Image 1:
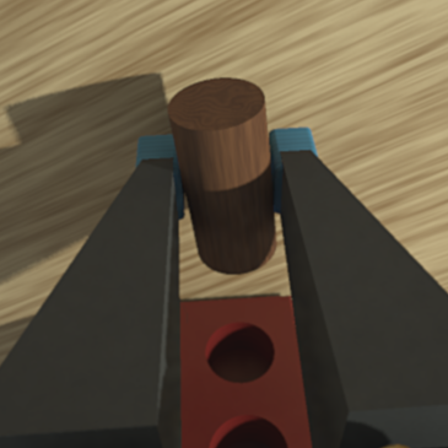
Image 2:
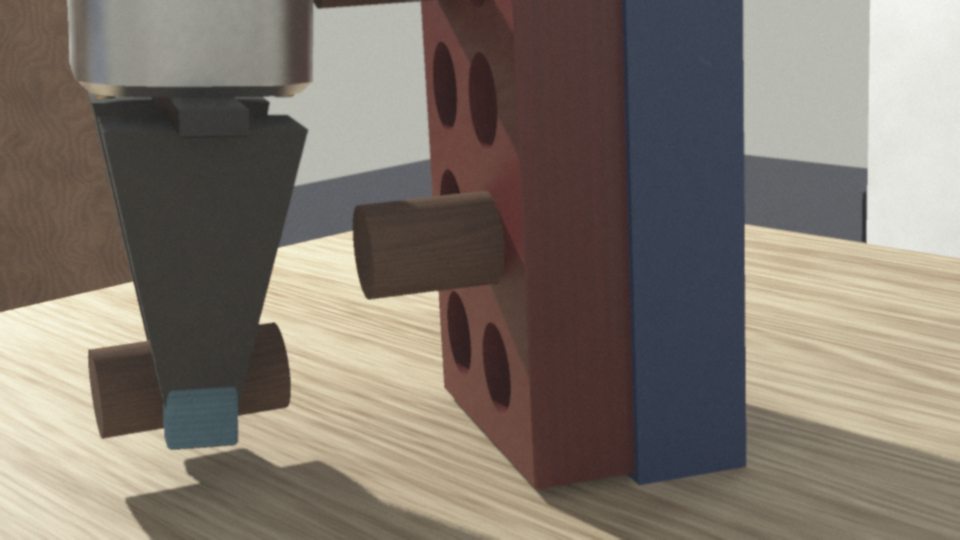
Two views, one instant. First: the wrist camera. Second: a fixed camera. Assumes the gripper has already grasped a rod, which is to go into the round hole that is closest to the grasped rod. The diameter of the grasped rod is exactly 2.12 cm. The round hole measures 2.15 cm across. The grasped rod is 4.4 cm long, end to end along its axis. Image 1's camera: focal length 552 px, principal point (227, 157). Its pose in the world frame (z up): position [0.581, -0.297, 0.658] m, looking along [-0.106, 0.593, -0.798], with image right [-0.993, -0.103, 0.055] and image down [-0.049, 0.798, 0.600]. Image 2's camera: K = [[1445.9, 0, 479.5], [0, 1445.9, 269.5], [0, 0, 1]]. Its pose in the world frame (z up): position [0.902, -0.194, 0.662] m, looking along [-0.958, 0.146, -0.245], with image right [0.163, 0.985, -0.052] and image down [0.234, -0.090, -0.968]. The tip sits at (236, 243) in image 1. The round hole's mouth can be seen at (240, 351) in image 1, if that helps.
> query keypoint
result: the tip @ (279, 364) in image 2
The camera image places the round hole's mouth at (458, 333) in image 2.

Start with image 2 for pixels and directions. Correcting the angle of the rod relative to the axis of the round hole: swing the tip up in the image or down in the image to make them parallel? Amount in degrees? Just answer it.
down, 1 degree
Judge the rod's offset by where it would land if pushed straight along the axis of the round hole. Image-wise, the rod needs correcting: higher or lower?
Higher
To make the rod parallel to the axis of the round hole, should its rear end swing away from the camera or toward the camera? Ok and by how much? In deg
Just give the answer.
away, 5 degrees
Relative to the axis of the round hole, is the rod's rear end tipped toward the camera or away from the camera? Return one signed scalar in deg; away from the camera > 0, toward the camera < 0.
-5
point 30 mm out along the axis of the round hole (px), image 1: (238, 287)
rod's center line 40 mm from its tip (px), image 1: (218, 117)
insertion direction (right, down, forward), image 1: [0.03, 0.80, 0.60]
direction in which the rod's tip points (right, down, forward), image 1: [0.11, 0.79, 0.61]
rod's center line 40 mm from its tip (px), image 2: (112, 391)
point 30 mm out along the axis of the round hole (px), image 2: (342, 349)
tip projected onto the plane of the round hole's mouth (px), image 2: (459, 340)
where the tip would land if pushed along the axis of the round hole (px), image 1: (239, 346)
